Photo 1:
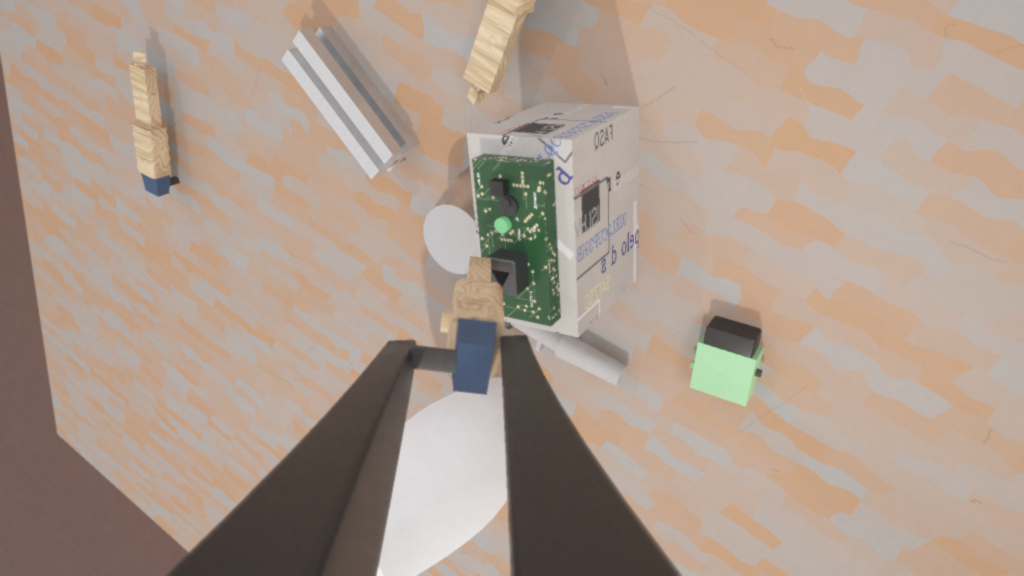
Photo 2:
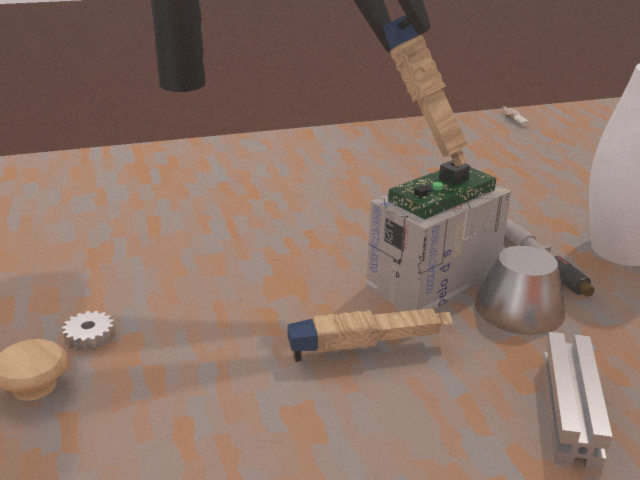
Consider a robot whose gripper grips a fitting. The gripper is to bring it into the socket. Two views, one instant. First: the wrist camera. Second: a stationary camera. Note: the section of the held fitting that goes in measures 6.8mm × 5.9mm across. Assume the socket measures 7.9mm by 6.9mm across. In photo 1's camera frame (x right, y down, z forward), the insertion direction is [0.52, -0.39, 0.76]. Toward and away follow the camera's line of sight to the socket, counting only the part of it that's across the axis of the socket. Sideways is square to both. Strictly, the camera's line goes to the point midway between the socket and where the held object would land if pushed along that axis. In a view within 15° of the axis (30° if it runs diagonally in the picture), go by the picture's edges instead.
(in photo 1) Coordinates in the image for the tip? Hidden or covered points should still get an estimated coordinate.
[478, 270]

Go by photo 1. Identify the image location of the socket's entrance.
[500, 276]

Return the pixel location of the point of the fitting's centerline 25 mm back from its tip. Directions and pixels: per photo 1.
[477, 291]

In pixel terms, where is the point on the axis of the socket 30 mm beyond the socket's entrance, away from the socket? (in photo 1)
[449, 313]

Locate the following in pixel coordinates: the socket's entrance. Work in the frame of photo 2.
[455, 164]

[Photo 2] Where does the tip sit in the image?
[461, 164]

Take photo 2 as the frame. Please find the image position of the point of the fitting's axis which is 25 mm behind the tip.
[442, 123]

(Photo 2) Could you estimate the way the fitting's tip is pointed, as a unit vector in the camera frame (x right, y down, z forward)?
[0.44, 0.89, 0.12]

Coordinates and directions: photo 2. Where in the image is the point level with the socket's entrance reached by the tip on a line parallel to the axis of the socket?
[461, 169]

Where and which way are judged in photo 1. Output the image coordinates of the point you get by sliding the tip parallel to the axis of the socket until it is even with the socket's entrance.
[483, 266]

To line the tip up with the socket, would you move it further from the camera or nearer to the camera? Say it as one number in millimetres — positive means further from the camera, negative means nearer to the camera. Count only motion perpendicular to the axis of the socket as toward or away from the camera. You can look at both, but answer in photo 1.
-3.7

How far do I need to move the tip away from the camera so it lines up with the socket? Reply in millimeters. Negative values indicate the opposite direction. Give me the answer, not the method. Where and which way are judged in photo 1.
-3.7

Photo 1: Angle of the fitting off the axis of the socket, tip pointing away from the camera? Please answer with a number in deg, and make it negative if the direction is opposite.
32

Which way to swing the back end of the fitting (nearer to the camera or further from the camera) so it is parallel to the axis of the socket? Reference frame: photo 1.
further

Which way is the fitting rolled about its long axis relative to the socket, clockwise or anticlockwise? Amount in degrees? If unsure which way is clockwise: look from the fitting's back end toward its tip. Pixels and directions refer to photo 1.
10° clockwise

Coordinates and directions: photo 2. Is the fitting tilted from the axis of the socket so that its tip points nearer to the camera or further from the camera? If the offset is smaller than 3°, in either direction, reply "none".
nearer

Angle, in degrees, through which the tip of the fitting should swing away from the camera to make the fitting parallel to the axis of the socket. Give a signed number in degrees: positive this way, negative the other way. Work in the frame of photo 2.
16
